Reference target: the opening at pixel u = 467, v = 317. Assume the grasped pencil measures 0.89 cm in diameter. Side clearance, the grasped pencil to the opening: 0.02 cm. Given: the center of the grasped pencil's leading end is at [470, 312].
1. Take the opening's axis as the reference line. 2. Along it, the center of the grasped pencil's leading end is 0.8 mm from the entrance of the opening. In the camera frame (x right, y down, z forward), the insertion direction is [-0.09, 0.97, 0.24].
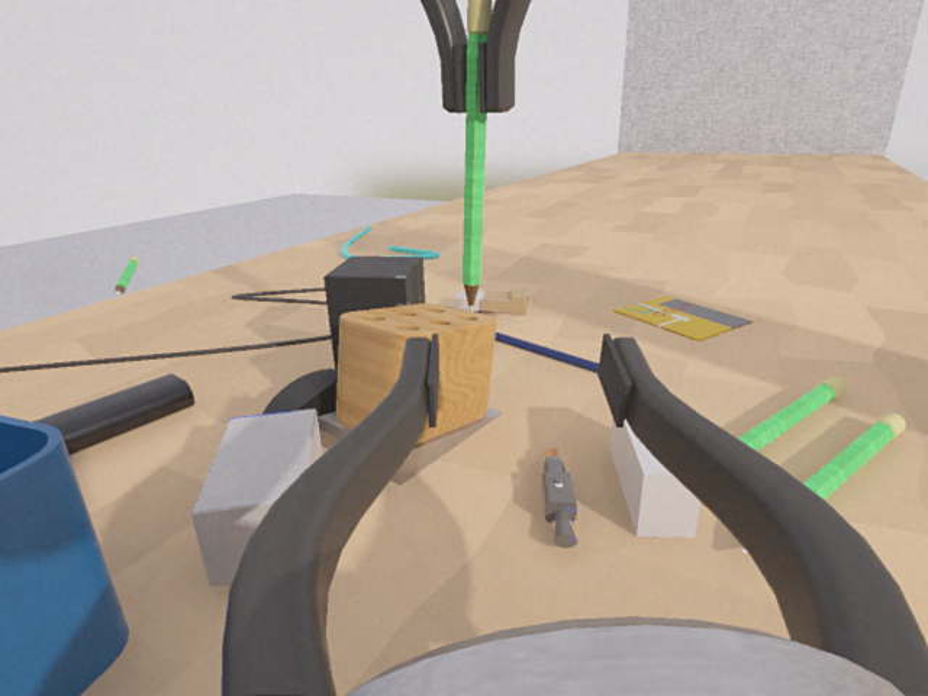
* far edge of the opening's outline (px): [467, 315]
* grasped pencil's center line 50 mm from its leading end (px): [473, 202]
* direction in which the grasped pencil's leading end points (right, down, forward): [-0.02, 0.88, 0.47]
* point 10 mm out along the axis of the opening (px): [469, 295]
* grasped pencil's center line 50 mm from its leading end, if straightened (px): [481, 199]
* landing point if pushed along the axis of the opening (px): [470, 313]
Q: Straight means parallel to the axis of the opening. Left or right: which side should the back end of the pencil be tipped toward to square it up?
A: Right
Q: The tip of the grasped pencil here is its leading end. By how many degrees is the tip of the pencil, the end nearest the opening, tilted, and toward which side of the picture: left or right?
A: 4° to the right
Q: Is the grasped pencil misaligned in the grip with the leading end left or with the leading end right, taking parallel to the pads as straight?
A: left
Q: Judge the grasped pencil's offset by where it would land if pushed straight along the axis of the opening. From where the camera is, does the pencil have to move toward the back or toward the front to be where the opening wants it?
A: front
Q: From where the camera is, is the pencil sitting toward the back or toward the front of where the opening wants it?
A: back
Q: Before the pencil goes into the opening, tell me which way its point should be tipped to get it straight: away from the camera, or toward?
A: Toward
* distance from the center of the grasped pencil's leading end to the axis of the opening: 10 mm
